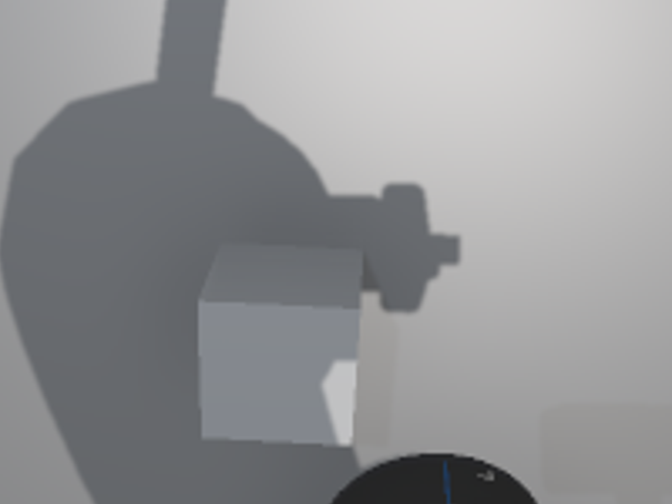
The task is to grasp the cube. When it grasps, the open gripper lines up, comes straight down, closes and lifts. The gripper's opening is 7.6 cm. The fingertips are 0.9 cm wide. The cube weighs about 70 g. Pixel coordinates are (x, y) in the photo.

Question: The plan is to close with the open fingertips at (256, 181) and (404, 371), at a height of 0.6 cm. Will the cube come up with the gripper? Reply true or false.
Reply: false
